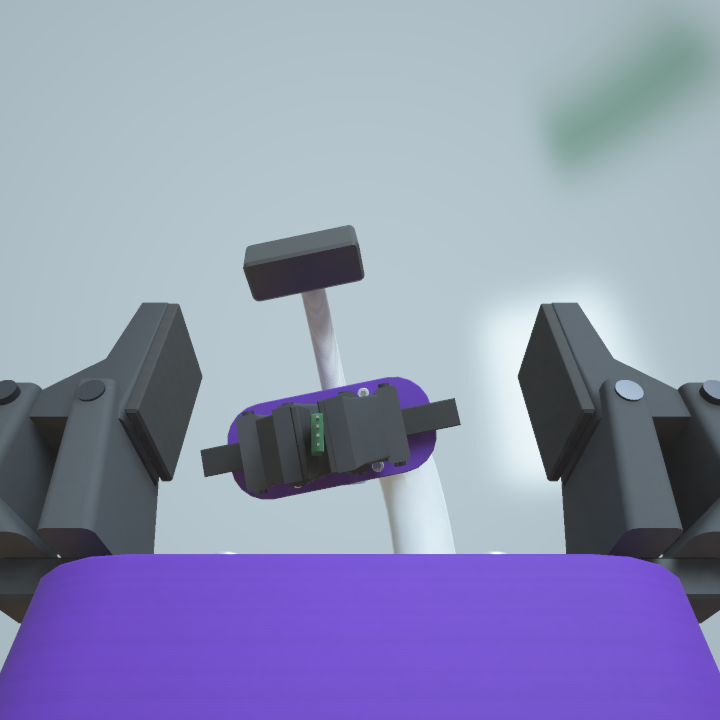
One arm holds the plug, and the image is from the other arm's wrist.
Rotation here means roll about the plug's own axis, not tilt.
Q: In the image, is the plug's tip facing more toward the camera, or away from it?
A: toward

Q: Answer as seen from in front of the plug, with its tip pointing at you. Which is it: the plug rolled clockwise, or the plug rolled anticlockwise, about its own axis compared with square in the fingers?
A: clockwise
